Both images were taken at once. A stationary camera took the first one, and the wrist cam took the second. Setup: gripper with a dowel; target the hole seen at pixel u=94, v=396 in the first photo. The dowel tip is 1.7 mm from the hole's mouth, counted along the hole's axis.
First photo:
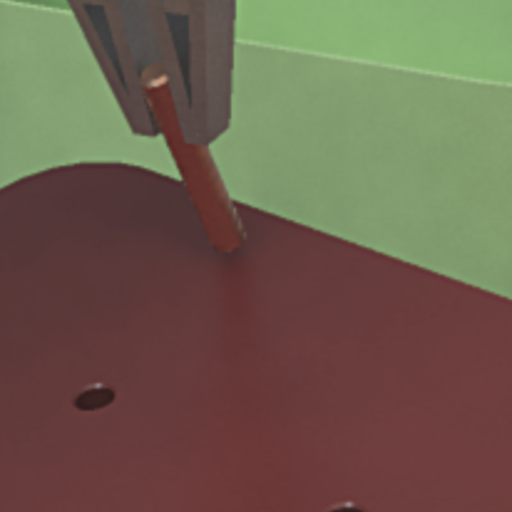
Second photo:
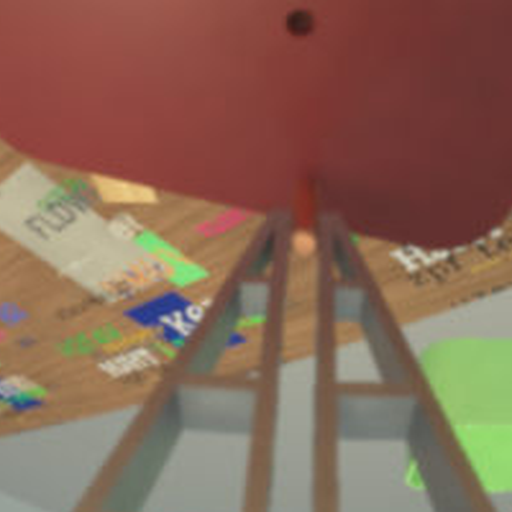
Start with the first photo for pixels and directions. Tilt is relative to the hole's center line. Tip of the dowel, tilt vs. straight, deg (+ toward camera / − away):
-9°

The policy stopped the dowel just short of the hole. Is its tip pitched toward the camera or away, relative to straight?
Its tip is pitched away from the camera.

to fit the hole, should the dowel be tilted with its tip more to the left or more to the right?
left

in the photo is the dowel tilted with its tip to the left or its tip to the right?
right

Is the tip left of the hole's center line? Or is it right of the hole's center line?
Right

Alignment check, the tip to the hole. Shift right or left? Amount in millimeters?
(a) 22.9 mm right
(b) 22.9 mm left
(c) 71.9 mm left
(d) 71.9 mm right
b

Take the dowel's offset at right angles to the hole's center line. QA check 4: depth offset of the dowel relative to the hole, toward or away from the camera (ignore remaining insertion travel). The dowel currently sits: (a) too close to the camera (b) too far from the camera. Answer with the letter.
b

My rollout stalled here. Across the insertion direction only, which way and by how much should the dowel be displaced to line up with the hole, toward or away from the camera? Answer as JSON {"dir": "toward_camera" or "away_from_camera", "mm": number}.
{"dir": "toward_camera", "mm": 27.9}

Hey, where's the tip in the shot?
(230, 242)

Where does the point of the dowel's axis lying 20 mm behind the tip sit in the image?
(185, 140)

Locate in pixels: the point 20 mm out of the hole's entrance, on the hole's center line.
(60, 274)

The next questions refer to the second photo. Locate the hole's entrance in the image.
(300, 24)

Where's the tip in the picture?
(306, 187)

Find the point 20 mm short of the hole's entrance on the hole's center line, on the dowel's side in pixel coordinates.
(297, 55)

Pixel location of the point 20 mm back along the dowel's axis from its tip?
(305, 219)

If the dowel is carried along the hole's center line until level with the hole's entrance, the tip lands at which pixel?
(306, 183)

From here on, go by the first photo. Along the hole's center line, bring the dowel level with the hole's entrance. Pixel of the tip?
(232, 252)

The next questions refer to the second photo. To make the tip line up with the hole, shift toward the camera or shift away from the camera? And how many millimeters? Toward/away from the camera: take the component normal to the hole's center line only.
36.0 mm toward

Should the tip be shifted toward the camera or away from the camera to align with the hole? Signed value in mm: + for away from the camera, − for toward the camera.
-36.0
